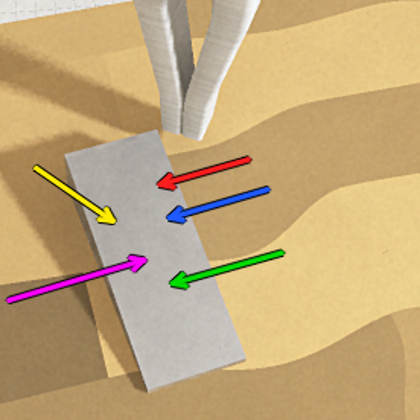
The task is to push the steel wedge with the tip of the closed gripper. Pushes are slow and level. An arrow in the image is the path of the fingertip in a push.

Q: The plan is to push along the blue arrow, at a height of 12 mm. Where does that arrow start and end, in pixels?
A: From (267, 189) to (169, 217)

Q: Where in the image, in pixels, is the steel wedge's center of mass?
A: (141, 233)

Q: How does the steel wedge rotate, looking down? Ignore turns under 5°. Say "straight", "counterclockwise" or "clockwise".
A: straight
